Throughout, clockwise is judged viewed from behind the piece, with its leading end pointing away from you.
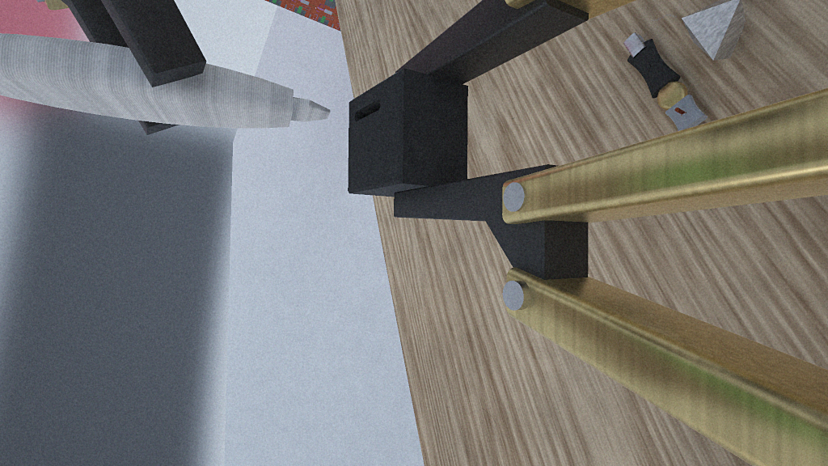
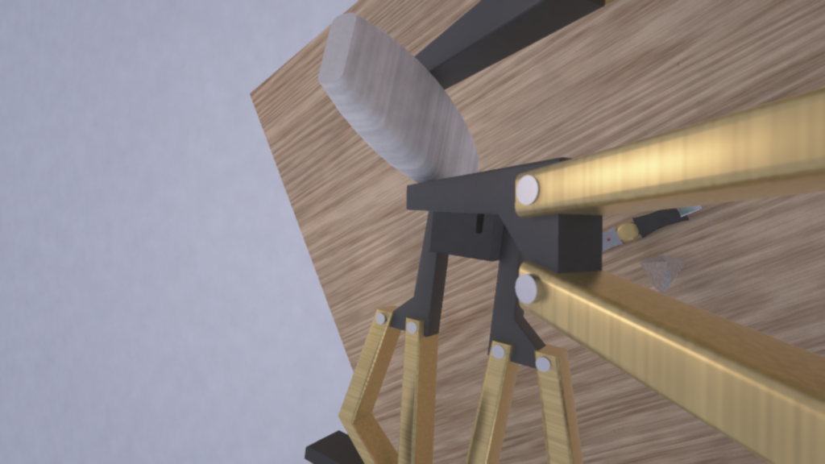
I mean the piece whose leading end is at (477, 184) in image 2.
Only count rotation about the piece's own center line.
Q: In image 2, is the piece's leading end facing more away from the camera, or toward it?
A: Away
